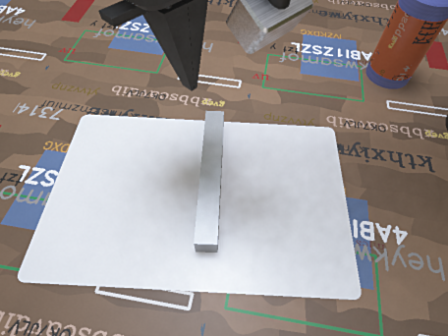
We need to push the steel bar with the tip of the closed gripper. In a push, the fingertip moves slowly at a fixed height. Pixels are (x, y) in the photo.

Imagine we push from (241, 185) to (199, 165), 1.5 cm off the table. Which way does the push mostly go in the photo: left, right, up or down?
left

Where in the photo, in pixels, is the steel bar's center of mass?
(211, 174)

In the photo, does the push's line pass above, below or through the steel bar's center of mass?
Through it

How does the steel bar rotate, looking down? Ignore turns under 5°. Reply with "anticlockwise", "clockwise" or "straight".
straight
